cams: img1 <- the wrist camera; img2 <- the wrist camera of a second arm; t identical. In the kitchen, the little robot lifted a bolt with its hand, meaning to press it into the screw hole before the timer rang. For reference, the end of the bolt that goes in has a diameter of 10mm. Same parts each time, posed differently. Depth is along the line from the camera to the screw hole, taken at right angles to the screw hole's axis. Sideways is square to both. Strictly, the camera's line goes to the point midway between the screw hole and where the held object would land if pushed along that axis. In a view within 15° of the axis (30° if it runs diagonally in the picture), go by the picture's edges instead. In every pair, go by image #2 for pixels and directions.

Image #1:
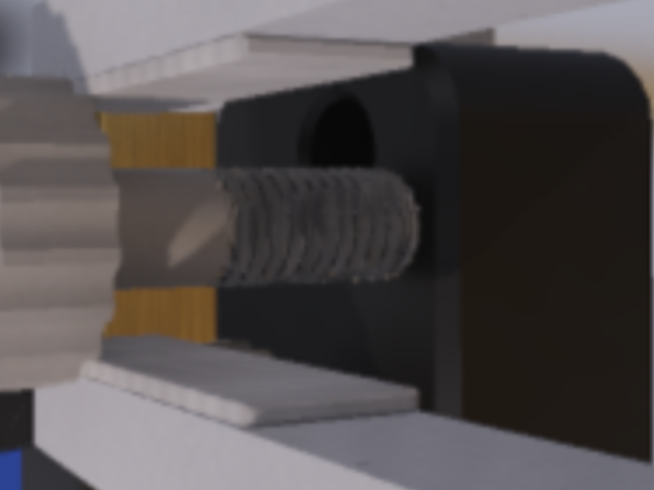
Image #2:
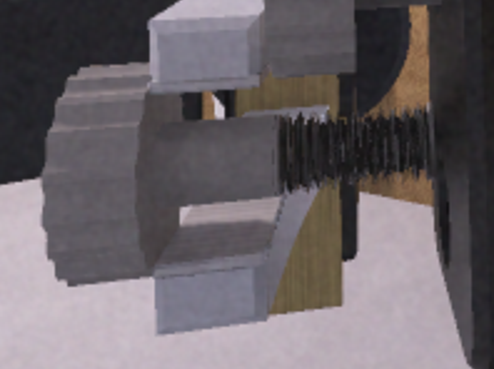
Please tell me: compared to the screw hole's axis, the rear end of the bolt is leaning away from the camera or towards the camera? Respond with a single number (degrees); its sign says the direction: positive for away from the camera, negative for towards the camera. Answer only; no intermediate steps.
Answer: 1
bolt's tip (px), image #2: (433, 140)
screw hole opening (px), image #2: (443, 212)

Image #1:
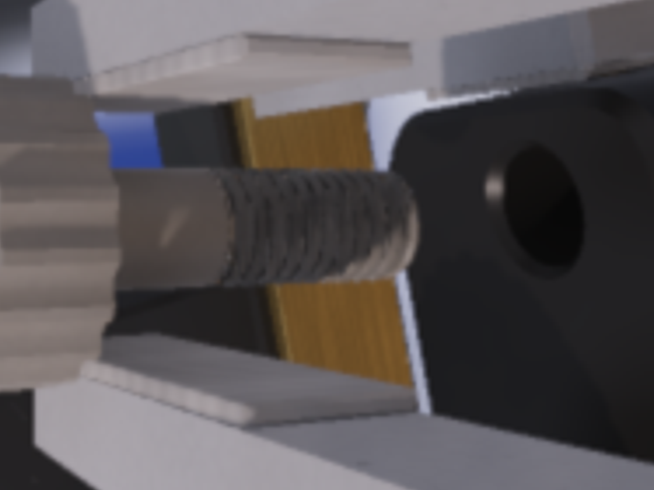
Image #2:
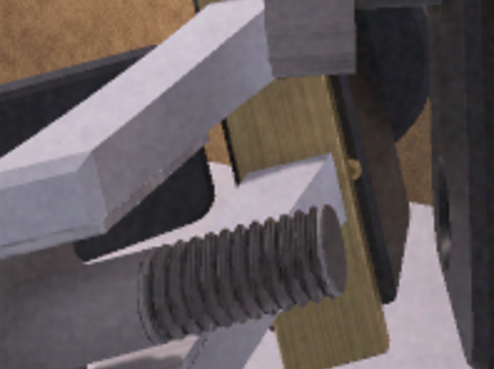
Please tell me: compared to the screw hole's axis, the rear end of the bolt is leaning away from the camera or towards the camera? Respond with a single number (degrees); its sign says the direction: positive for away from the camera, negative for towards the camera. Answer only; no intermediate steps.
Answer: 11
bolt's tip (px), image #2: (335, 248)
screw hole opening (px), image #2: (443, 212)
